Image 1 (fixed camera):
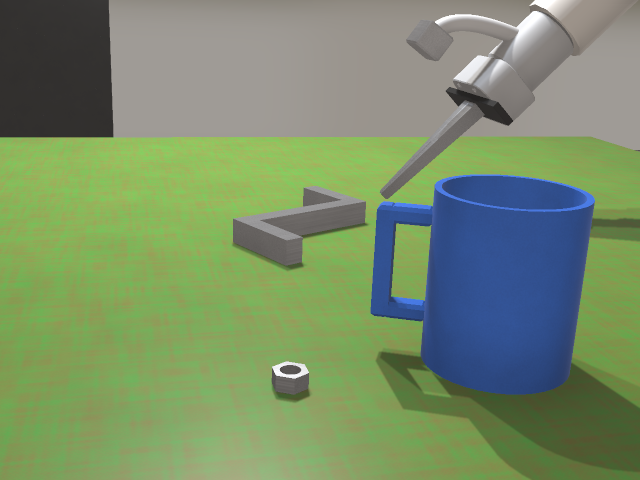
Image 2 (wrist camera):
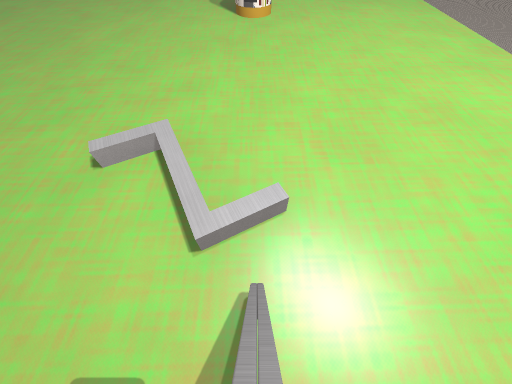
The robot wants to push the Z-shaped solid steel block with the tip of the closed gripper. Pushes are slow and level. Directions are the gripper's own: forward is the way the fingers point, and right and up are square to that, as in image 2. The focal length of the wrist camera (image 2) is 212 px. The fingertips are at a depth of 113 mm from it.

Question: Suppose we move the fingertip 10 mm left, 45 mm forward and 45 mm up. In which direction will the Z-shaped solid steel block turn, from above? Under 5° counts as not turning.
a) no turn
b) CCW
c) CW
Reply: b

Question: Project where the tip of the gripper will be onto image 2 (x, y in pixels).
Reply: (243, 191)

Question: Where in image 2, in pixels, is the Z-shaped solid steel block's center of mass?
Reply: (181, 174)
